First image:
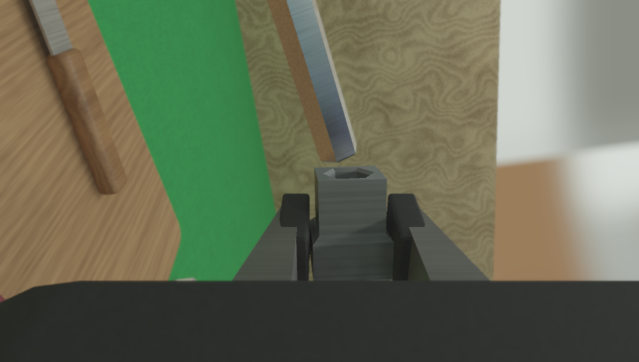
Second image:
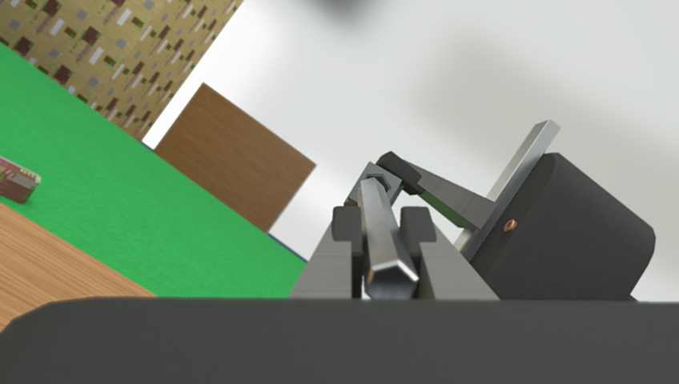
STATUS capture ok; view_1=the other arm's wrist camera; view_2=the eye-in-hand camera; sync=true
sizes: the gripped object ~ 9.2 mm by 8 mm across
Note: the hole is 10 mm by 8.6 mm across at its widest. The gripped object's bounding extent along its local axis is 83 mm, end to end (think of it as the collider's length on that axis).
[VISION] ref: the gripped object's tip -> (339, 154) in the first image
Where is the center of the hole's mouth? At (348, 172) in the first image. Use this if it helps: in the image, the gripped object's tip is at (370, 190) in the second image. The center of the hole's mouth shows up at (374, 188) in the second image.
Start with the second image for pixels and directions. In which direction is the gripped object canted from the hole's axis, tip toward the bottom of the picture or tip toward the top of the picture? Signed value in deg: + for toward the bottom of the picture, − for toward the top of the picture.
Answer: -20.5
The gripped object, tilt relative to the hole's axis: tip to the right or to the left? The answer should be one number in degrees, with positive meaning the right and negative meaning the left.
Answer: -1.2
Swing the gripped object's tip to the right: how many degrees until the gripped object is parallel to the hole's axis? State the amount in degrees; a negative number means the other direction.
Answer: +1.2
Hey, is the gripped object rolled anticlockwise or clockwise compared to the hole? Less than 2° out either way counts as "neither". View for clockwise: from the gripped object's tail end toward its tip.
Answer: anticlockwise
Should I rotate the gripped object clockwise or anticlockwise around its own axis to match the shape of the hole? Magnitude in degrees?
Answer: clockwise, 16.8°
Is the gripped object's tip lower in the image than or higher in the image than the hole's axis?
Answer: lower
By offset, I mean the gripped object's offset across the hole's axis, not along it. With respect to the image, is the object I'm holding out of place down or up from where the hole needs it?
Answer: down
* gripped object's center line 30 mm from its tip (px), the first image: (297, 18)
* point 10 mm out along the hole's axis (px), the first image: (348, 128)
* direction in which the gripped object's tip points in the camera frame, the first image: [0.29, 0.85, 0.45]
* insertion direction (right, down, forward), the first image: [0.02, 0.97, 0.25]
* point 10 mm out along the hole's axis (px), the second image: (375, 182)
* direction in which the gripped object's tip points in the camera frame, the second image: [0.02, -0.19, 0.98]
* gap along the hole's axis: 0.41 cm
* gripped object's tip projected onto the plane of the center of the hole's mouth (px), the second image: (370, 192)
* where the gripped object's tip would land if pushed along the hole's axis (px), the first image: (339, 172)
